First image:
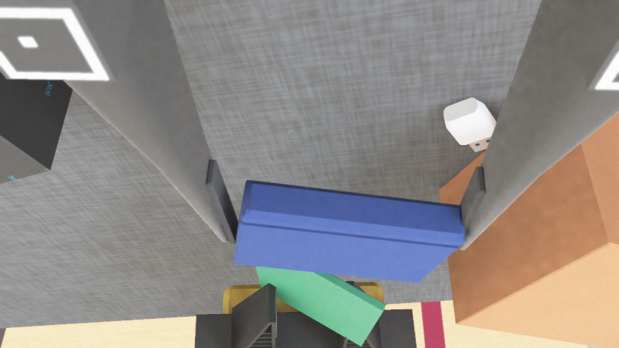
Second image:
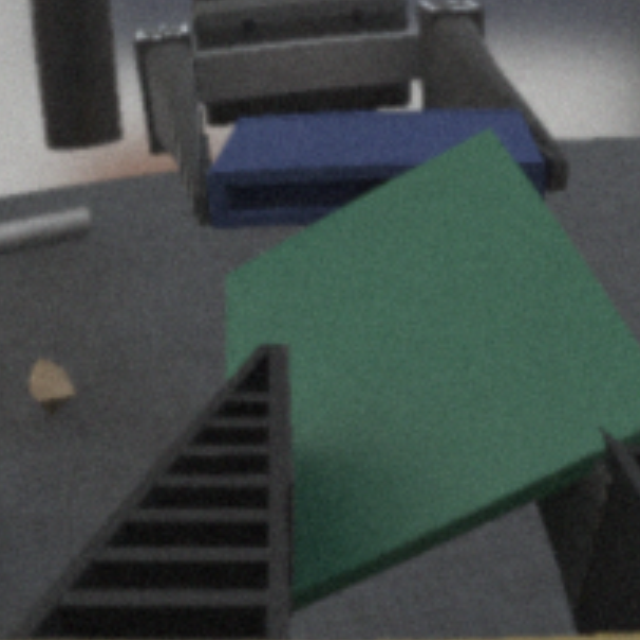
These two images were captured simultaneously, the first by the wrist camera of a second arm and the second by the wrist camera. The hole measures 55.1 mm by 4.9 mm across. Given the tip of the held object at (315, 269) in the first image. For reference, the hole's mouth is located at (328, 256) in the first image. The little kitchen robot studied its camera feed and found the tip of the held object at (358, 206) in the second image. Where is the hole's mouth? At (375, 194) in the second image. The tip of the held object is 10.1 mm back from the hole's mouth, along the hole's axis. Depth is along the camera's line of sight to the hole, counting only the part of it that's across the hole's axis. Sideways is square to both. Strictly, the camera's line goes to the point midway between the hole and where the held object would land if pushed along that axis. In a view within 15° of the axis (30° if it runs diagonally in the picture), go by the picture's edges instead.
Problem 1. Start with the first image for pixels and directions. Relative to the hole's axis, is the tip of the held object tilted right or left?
left

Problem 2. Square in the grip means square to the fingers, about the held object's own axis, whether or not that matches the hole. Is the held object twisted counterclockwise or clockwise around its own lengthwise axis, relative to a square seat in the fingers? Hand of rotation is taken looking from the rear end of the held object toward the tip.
counterclockwise

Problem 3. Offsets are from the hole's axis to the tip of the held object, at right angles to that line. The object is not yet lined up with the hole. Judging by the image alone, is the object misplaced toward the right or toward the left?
Toward the left

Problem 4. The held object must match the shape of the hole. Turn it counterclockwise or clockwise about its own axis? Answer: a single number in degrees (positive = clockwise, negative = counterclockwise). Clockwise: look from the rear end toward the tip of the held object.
+26

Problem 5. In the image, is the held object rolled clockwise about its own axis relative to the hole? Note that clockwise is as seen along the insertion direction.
no

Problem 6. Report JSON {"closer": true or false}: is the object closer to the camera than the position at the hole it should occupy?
{"closer": true}

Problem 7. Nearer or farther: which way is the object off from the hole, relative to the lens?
Nearer

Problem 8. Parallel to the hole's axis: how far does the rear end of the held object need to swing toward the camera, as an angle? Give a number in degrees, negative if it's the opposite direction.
+7

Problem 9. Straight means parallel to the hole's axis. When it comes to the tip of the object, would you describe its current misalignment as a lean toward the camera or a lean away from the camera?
Toward
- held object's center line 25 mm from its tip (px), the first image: (314, 286)
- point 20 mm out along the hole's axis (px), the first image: (317, 275)
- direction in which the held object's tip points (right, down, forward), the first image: [0.01, -0.40, -0.92]
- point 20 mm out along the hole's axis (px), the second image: (373, 234)
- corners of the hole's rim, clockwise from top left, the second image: (225, 188), (527, 179), (526, 204), (228, 212)
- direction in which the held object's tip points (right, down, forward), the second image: [-0.04, -0.66, 0.75]
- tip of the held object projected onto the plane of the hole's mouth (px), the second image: (360, 187)
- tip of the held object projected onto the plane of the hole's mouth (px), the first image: (320, 260)
